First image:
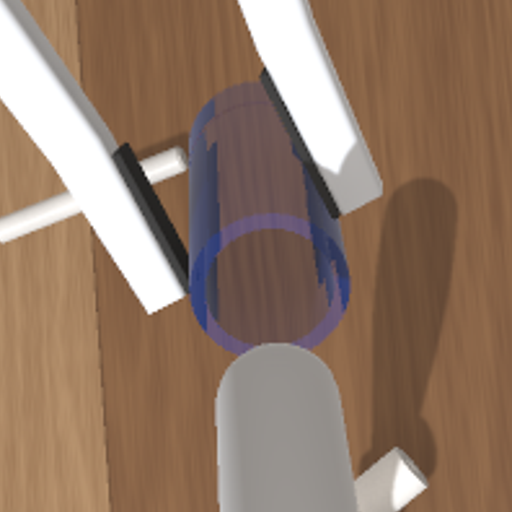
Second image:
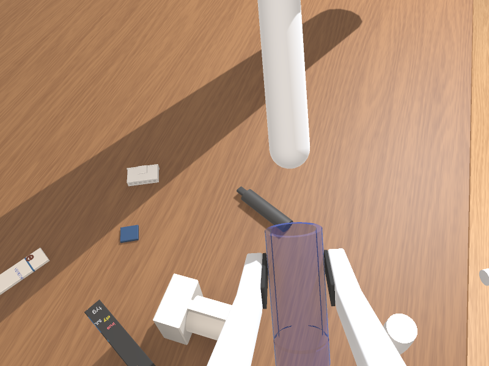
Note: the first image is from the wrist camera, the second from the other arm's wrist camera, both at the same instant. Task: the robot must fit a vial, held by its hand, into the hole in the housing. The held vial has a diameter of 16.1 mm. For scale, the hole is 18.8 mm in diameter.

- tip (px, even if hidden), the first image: (275, 376)
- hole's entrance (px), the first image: (269, 288)
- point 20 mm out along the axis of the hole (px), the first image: (275, 351)
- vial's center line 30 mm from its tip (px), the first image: (286, 493)
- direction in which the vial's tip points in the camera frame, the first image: [0.02, -0.50, 0.87]
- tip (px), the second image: (291, 168)
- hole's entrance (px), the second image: (293, 229)
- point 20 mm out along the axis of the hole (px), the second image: (289, 181)
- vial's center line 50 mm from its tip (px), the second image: (281, 39)
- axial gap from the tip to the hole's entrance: 25.0 mm
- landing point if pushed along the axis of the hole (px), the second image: (295, 228)
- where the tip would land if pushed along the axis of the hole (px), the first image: (267, 296)

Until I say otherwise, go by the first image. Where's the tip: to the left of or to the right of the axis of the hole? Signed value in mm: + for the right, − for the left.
-0.4

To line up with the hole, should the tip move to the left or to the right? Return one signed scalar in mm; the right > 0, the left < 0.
0.4

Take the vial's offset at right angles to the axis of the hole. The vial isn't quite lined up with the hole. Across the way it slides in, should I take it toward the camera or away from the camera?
toward

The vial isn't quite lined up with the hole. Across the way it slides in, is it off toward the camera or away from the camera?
away

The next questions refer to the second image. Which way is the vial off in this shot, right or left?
It's off to the right.
